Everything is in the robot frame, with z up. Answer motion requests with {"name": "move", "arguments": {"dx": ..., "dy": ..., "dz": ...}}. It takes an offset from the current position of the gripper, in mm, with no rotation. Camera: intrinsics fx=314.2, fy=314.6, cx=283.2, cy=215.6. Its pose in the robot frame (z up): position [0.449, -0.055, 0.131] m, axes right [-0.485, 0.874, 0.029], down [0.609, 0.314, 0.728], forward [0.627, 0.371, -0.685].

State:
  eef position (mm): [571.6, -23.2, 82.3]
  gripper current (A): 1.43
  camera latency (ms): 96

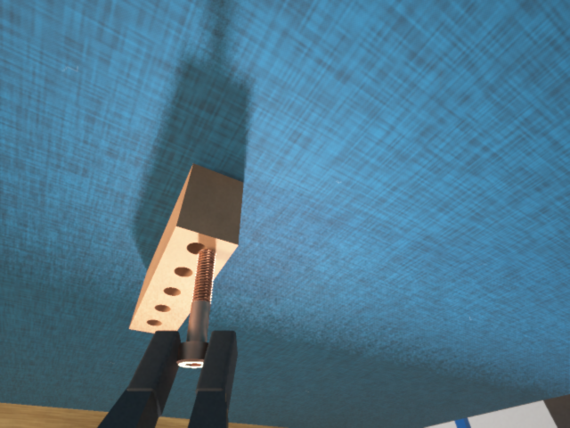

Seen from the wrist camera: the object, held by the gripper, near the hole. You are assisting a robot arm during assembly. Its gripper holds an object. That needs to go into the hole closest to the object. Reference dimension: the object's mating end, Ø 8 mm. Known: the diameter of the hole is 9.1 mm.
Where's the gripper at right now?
[571.6, -23.2, 82.3]
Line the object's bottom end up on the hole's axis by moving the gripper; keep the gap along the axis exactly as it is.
{"name": "move", "arguments": {"dx": 0.1, "dy": -5.0, "dz": 0.0}}
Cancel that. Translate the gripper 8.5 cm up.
{"name": "move", "arguments": {"dx": 0.0, "dy": 0.0, "dz": 85.0}}
